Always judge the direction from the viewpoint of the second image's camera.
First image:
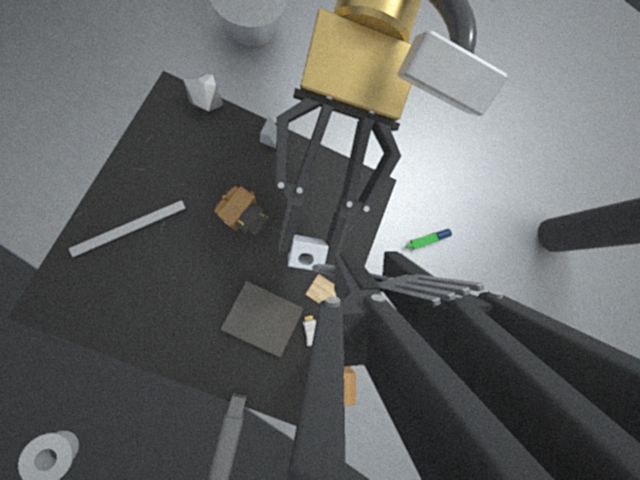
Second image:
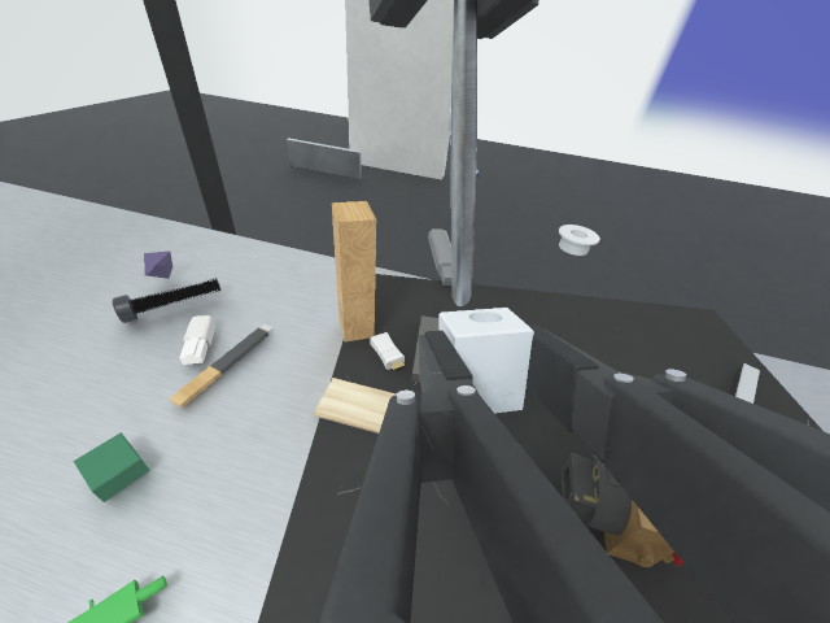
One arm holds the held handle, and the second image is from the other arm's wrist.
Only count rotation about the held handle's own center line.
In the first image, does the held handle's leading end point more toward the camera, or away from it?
Away
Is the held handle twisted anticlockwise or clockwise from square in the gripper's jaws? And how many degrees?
12° anticlockwise
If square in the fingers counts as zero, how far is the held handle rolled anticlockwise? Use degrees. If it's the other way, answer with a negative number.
12
